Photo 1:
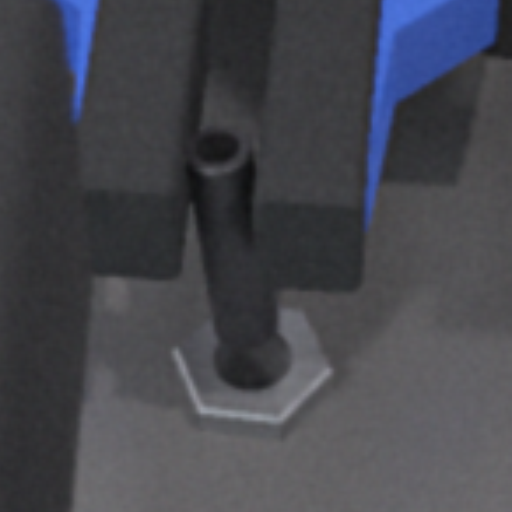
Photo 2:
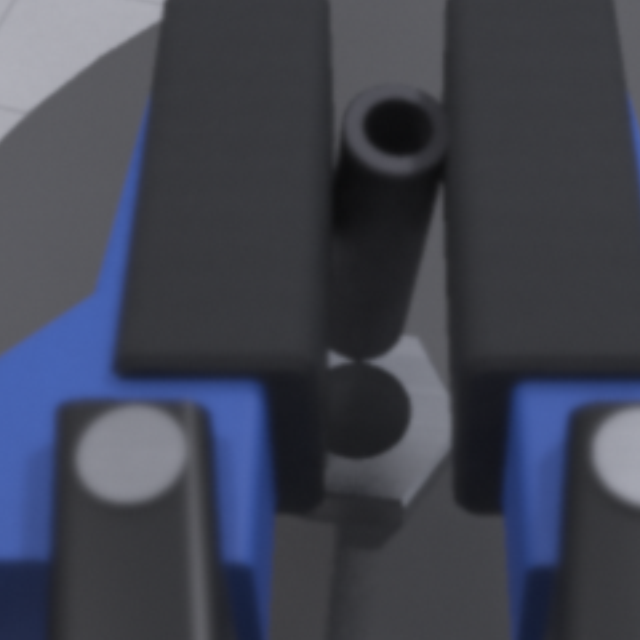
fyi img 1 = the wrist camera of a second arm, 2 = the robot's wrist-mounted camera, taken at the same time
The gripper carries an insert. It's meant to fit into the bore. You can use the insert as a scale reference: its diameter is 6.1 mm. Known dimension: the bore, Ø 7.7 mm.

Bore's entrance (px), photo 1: (252, 358)
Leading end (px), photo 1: (246, 324)
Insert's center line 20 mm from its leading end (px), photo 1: (221, 171)
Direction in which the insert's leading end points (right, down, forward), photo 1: [0.10, 0.71, 0.69]
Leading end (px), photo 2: (359, 319)
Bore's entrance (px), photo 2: (356, 409)
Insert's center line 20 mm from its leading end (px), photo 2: (392, 156)
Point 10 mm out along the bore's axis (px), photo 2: (360, 331)
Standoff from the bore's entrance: 8 mm
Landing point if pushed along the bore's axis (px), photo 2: (356, 382)
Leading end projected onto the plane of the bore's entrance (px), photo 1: (250, 376)
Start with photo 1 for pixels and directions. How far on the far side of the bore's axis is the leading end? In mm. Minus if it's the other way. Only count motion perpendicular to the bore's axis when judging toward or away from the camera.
-2
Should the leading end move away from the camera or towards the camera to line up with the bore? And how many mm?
Away, 2 mm
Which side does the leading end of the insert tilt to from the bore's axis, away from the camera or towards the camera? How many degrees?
Towards, 6 deg
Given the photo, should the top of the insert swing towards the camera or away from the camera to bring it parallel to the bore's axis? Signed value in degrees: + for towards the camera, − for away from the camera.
6
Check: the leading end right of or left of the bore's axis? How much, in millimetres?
0 mm
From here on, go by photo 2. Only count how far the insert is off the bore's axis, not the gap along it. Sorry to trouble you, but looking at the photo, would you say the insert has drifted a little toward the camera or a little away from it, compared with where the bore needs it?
away
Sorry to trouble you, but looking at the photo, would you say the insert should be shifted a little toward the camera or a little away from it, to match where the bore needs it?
toward
